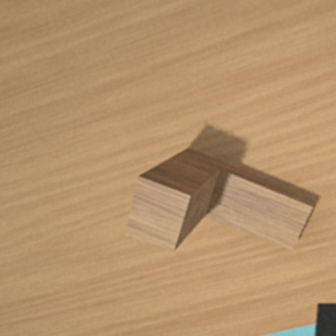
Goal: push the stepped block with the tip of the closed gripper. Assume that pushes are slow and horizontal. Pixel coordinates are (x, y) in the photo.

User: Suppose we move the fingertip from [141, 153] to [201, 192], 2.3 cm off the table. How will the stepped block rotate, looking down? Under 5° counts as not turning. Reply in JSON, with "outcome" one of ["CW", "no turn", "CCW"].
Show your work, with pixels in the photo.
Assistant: In the photo, it goes mostly right.
The center of mass is at [212, 200].
The push's line passes through the center of mass.
Pushing right, through the center of mass, slides it with almost no turn.
Answer: {"outcome": "no turn"}
